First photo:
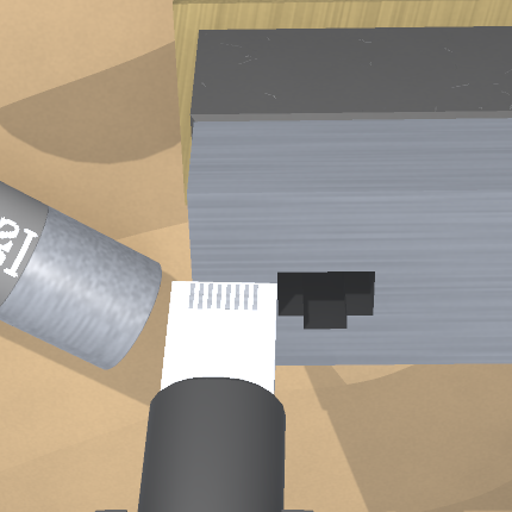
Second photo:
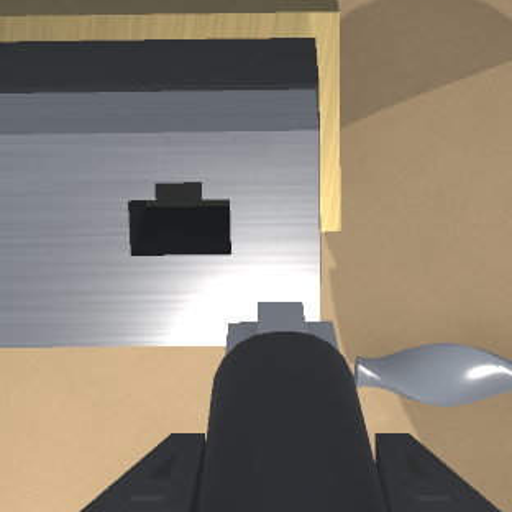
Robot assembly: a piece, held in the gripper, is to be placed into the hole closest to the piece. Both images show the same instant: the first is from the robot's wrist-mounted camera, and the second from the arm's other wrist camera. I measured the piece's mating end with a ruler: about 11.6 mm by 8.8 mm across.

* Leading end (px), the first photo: [225, 299]
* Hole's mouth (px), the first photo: [325, 294]
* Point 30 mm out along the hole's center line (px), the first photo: [338, 477]
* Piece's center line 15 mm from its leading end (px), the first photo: [217, 412]
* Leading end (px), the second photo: [280, 350]
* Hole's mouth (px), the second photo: [179, 227]
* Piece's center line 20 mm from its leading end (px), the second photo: [284, 418]
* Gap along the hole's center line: 12.2 mm
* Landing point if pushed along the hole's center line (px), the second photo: [281, 298]
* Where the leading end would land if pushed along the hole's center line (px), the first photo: [228, 234]
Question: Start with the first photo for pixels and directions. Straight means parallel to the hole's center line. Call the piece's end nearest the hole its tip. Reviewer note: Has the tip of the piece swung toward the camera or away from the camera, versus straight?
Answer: The tip has swung 12° toward the camera.
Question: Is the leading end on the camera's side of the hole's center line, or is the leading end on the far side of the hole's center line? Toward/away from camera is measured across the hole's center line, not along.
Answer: Camera's side
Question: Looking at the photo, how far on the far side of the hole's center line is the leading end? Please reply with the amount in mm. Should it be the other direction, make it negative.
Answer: -9.5
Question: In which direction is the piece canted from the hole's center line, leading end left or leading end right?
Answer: Right
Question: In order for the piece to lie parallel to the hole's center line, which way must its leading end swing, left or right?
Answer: Left
